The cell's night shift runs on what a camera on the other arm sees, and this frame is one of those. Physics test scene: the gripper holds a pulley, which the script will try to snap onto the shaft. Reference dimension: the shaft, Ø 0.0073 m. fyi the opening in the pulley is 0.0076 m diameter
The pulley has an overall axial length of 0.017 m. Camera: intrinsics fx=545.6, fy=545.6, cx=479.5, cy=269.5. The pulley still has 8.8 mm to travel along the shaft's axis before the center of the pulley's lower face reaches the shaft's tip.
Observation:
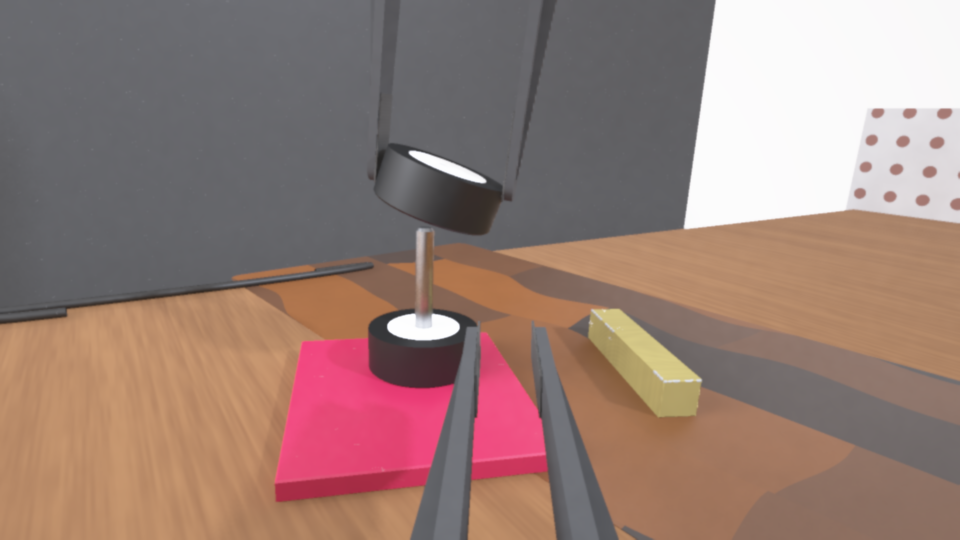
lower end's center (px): [432, 210]
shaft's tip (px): [425, 227]
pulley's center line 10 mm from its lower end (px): [441, 185]
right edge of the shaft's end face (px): [431, 227]
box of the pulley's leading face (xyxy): [373, 186, 488, 236]
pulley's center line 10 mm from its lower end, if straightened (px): [432, 183]
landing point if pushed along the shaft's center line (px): [431, 233]
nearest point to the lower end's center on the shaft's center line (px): [425, 205]

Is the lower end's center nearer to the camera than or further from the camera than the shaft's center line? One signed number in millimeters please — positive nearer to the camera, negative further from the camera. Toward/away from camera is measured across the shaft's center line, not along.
+12.5

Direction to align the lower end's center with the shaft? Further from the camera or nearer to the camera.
further

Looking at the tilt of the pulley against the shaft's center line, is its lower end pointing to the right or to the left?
left

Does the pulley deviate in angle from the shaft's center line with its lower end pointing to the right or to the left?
left

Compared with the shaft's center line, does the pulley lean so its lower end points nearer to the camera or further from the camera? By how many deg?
further, 4 deg

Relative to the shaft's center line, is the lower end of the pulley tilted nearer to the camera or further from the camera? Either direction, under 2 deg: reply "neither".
further
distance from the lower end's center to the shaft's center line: 12.7 mm
